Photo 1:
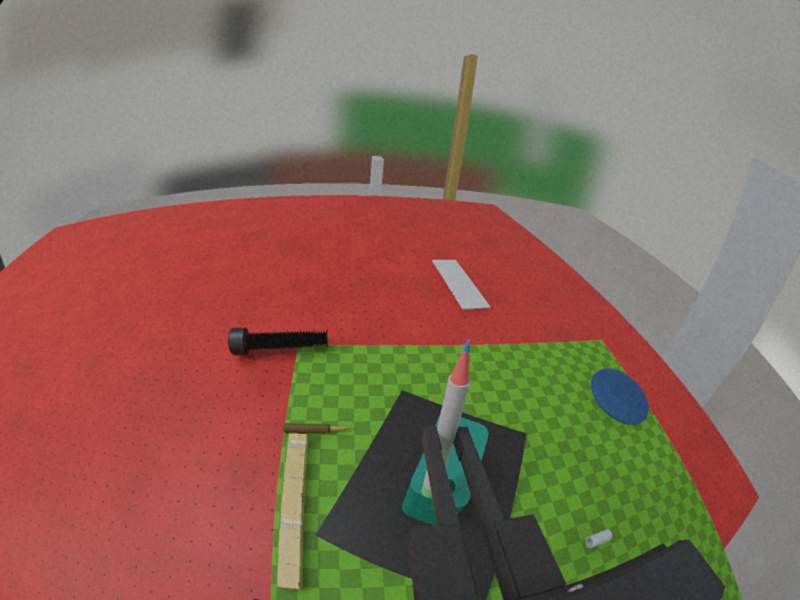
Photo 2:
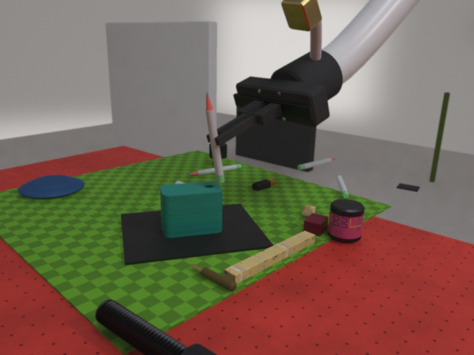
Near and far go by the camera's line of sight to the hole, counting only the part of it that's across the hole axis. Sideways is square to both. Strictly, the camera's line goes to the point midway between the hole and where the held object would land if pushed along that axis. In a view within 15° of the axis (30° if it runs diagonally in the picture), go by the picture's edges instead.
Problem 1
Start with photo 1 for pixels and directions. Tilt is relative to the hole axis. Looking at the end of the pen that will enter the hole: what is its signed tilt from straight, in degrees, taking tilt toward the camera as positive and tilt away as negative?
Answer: 9°
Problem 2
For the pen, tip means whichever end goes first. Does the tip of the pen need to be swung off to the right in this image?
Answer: No.
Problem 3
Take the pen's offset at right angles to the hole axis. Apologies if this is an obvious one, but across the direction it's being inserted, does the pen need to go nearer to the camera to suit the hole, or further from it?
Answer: further
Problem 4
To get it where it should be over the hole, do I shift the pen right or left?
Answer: right
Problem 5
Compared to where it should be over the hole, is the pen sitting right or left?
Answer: left
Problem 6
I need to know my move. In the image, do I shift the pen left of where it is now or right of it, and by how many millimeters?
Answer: Right of it, 8 mm
